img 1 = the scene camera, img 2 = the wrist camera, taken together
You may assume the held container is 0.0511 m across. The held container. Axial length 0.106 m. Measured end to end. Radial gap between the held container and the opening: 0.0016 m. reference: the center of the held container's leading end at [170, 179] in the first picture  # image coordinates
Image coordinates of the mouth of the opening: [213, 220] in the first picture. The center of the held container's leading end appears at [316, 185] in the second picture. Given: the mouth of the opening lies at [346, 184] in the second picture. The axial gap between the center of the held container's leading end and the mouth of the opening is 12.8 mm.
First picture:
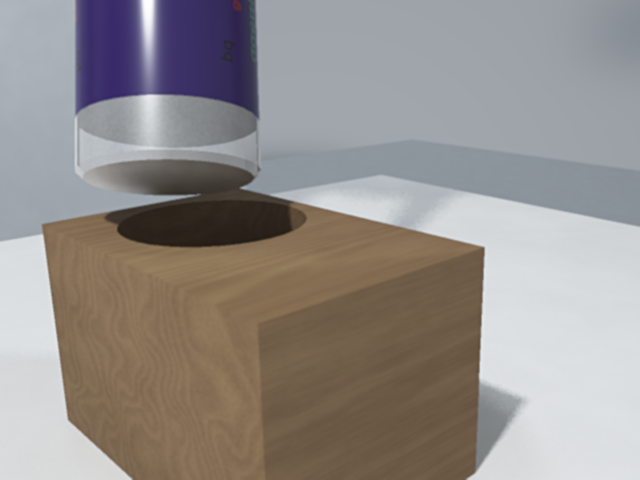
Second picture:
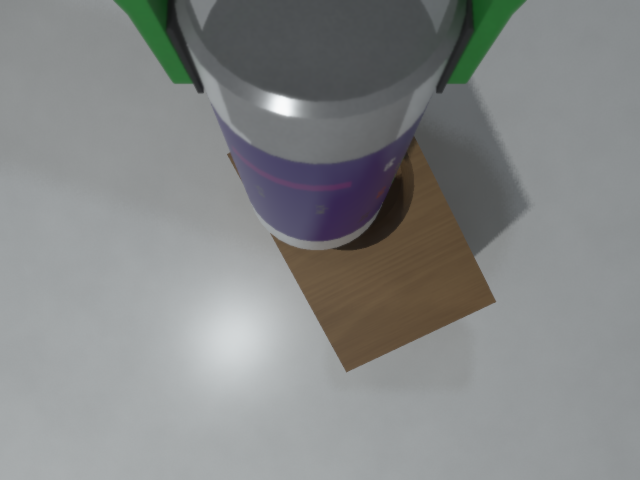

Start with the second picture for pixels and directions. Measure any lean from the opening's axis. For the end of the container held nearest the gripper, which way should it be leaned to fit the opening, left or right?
left
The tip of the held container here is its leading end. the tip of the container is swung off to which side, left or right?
left
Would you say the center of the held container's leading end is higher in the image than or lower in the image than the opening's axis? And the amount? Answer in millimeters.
higher, 0.4 mm
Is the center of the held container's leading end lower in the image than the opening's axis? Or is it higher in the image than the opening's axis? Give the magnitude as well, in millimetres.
higher, 0.4 mm
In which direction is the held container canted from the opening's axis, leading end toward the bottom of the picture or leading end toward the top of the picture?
down
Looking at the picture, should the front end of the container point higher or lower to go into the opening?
higher
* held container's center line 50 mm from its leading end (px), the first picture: [168, 11]
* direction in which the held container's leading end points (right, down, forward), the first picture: [0.04, 0.99, -0.13]
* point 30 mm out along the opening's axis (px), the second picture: [345, 189]
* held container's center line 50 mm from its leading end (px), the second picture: [317, 125]
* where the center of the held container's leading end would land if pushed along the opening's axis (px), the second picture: [318, 183]
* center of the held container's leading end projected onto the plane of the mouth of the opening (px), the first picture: [173, 223]
